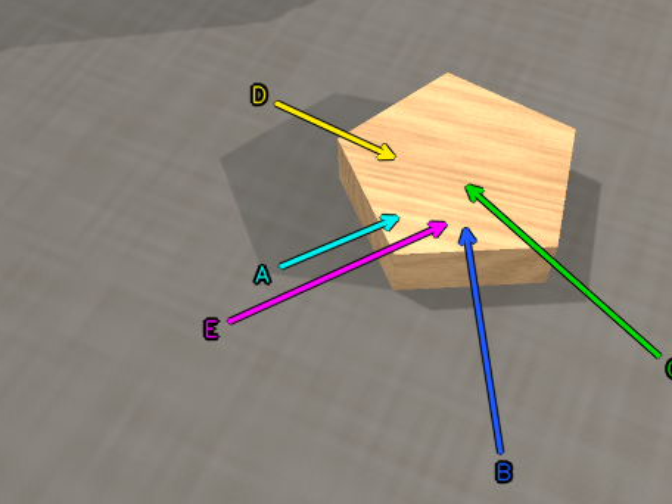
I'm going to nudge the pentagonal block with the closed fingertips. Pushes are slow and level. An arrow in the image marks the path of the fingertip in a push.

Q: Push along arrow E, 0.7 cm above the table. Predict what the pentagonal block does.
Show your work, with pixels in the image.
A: The push goes from [230, 321] to [443, 224].
In the image, it goes mostly right.
The center of mass is at [459, 183].
The push's line passes below the center of mass.
Pushing right, below the center of mass, turns it counterclockwise.
Answer: It slides, and turns counterclockwise by about 30° (seen from above).
